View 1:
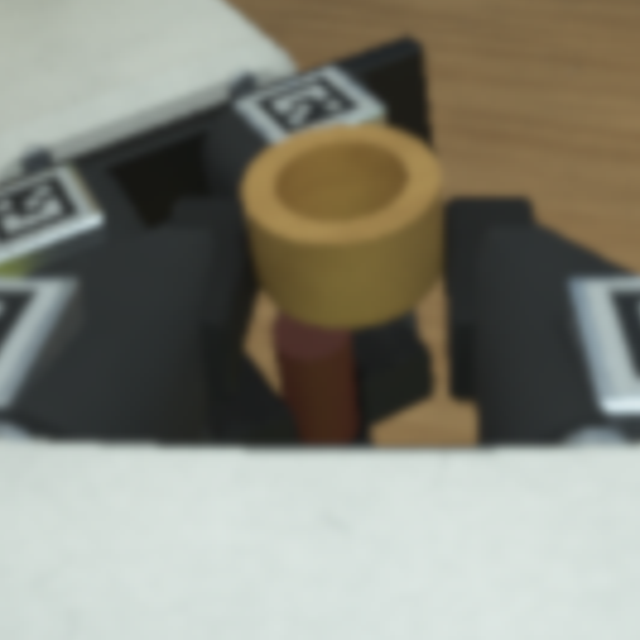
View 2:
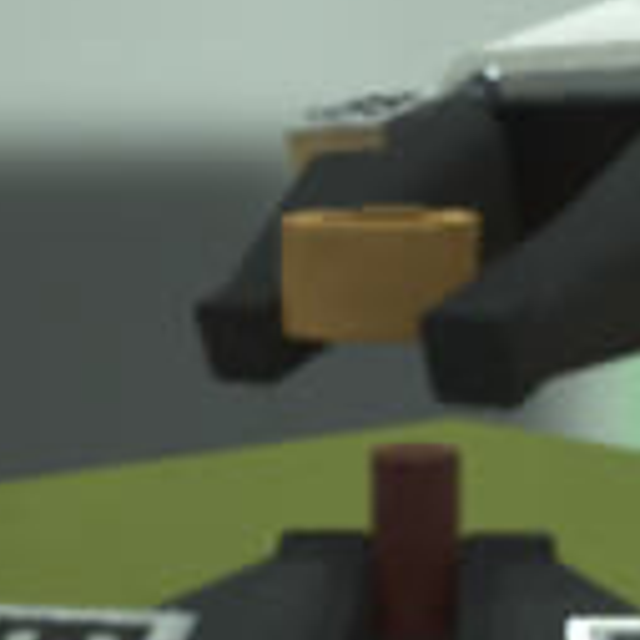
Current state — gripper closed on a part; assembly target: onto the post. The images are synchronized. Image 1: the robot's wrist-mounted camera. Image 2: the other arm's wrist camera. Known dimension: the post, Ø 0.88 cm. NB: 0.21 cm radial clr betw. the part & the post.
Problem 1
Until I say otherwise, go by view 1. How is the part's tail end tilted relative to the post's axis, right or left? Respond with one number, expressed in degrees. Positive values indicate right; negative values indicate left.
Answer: -2
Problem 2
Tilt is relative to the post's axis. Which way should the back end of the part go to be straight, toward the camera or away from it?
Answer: Toward the camera, by 5°.
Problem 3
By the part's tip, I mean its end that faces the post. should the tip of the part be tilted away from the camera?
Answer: yes
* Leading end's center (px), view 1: (351, 264)
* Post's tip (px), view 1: (310, 329)
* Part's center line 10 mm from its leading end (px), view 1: (341, 187)
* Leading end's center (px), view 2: (380, 326)
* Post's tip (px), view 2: (415, 451)
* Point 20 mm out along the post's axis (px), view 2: (416, 244)
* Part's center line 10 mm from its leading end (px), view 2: (379, 226)
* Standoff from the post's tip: 11.8 mm
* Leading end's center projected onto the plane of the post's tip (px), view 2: (380, 443)
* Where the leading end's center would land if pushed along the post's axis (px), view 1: (357, 337)
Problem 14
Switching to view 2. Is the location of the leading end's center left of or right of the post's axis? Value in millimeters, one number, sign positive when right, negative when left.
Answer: -3.4
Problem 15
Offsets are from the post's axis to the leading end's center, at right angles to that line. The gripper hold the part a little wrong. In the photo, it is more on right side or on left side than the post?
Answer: Left side
